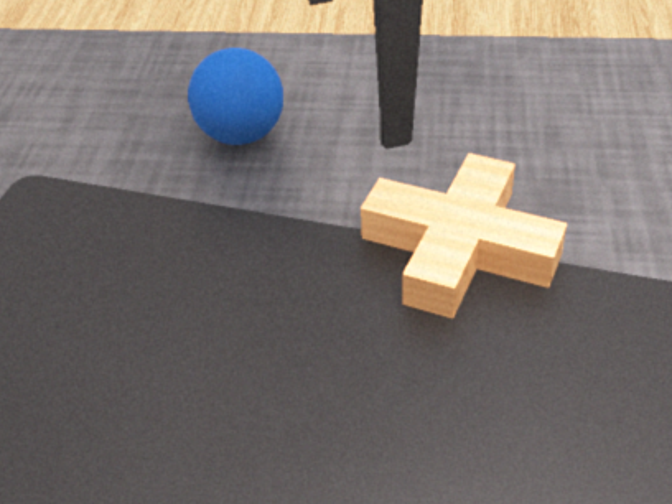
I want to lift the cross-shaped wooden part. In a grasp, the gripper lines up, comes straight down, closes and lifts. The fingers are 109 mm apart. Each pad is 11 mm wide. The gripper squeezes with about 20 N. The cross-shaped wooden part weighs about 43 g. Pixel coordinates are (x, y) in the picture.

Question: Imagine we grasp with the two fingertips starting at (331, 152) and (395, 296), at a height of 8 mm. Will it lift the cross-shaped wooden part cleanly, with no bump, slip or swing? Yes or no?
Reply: No
